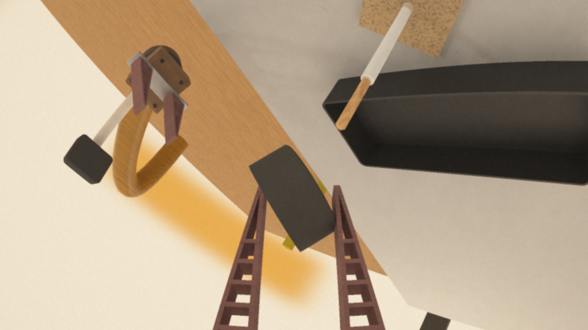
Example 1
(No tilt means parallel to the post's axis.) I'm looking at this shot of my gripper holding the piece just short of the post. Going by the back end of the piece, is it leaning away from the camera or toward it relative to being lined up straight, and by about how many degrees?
Away from the camera, 14°
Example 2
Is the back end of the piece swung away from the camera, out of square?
Yes
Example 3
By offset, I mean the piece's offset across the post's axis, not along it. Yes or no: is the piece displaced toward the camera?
No
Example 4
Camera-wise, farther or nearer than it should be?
Farther
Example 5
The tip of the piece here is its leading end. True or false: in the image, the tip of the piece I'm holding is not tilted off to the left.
True
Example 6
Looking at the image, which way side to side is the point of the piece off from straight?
Right
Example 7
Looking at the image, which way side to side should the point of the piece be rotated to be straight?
Left
